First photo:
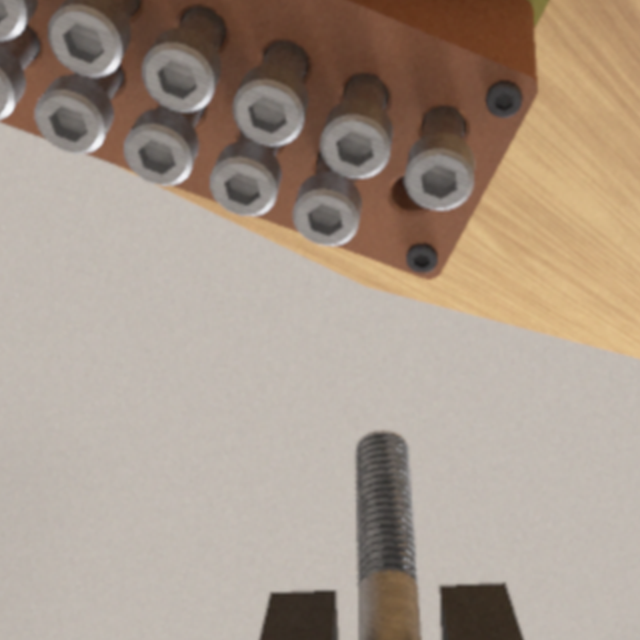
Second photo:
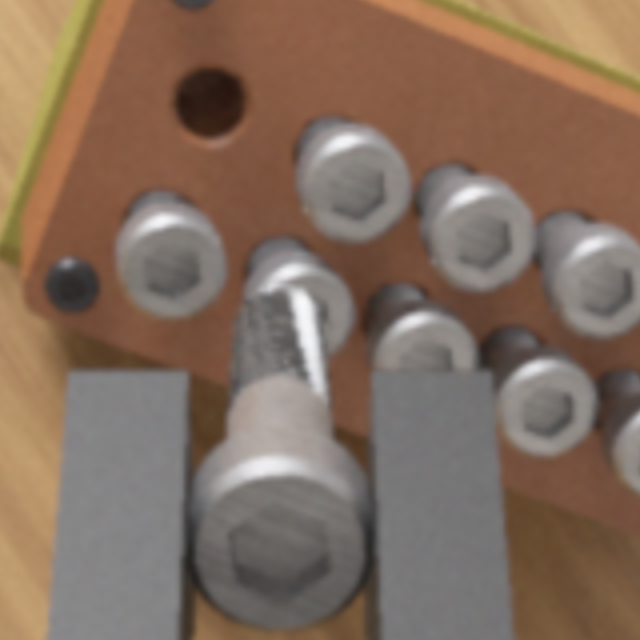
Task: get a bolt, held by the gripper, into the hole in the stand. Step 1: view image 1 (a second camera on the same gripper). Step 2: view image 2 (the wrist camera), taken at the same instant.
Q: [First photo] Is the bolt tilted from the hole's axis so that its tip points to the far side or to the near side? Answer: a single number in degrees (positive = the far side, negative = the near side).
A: 0.5

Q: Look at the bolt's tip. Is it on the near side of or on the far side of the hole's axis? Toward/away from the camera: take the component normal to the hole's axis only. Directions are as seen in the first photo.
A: near side

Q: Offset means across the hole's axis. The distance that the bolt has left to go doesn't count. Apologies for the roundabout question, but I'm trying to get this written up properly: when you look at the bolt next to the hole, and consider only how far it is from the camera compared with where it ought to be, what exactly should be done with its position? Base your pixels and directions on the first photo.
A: Move it farther from the camera

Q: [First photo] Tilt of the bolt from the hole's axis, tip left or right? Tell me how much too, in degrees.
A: 6.6° left

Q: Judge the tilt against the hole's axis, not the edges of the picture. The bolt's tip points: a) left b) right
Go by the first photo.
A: a
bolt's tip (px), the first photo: [381, 448]
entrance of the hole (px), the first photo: [411, 195]
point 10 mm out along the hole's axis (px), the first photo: [408, 222]
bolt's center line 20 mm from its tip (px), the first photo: [386, 557]
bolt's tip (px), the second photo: [279, 327]
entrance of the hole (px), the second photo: [211, 105]
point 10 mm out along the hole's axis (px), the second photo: [218, 122]
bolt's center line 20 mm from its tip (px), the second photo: [279, 403]
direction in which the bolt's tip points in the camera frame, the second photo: [0.00, -0.38, 0.92]
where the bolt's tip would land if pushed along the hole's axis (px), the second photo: [207, 142]
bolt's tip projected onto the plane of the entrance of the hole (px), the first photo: [413, 175]
